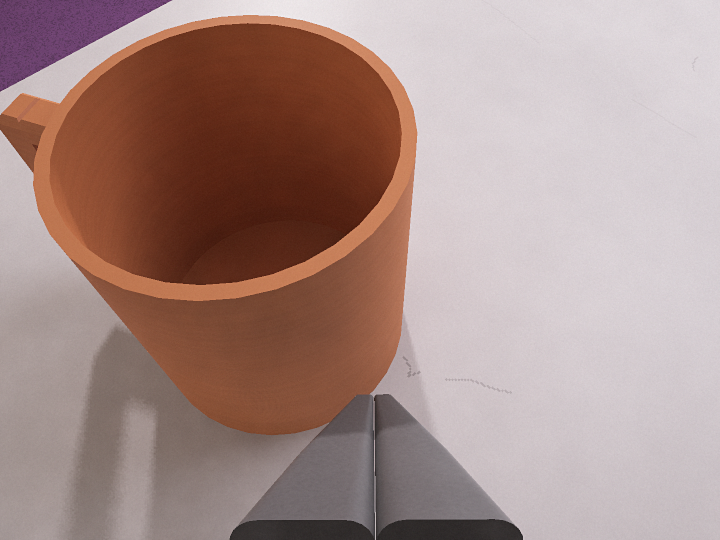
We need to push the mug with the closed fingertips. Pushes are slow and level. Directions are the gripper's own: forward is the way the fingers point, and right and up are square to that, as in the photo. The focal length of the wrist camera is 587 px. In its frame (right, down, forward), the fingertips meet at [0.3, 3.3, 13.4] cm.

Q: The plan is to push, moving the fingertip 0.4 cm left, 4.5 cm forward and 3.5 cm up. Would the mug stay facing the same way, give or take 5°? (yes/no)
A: no
